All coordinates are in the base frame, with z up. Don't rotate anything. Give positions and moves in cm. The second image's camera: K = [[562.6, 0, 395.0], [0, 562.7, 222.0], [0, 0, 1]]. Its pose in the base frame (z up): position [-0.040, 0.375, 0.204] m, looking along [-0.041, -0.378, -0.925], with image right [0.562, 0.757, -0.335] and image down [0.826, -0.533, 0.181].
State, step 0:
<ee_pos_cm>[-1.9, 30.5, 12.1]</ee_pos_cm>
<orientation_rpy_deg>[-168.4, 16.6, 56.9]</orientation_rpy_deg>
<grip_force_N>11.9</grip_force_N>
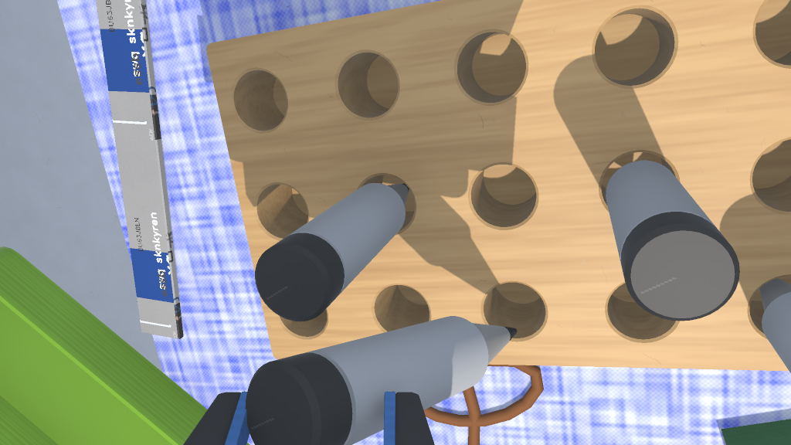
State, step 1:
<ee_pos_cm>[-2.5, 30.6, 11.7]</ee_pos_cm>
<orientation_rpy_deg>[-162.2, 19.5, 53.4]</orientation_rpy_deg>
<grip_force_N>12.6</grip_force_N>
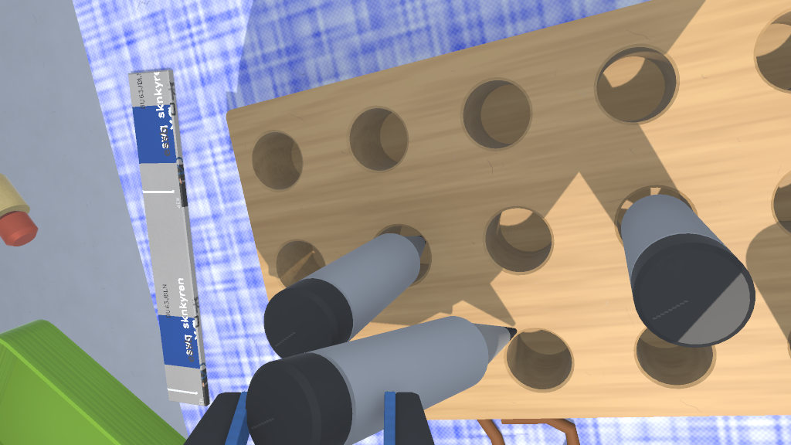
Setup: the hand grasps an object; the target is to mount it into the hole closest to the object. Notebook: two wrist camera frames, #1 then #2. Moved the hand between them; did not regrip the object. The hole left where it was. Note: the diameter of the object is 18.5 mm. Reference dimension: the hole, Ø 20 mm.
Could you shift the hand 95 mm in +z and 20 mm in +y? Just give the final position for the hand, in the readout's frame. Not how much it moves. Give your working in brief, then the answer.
Now at [-2.5, 30.6, 11.7]
Move by [0.0, 2.0, 9.5]
x: -2.5 + 0.0 = -2.5
y: 30.6 + 2.0 = 32.6
z: 11.7 + 9.5 = 21.2
Answer: [-2.5, 32.6, 21.2]
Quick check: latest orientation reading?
[-162.2, 19.5, 53.4]
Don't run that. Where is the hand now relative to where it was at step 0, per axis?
[-0.6, 0.1, -0.4]
